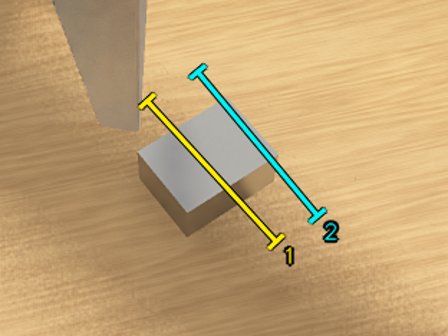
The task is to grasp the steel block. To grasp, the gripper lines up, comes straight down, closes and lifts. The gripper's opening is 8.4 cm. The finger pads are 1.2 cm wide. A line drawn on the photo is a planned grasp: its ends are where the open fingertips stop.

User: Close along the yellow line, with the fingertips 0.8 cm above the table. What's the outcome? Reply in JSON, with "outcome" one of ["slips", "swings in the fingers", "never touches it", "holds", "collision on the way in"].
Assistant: {"outcome": "holds"}
